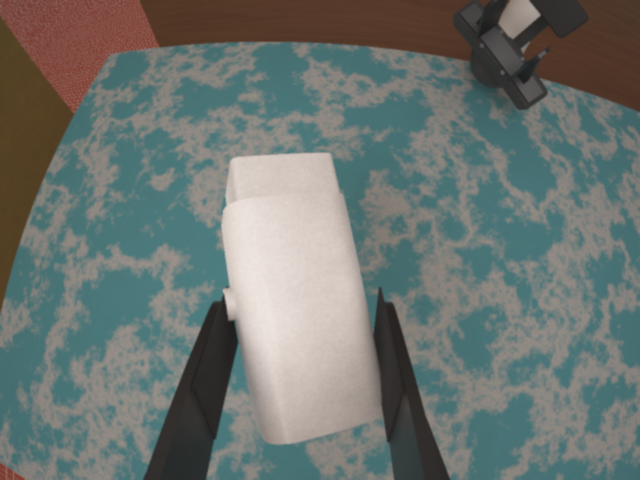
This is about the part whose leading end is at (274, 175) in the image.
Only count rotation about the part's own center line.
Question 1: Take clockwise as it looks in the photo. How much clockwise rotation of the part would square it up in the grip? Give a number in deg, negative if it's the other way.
-17

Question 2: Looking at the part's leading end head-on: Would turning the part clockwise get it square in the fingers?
Yes

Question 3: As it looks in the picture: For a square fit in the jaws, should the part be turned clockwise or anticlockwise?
Anticlockwise
